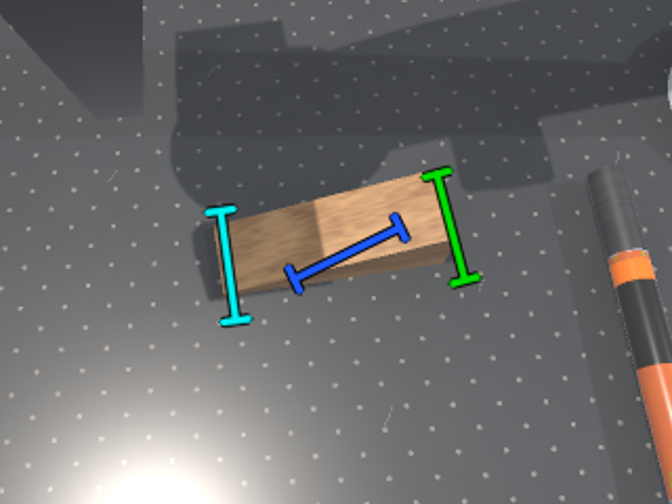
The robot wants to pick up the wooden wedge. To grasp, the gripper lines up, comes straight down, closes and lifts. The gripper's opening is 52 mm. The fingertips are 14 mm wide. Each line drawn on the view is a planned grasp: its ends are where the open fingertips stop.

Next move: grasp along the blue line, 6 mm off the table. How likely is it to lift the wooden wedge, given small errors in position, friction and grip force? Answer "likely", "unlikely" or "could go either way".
unlikely
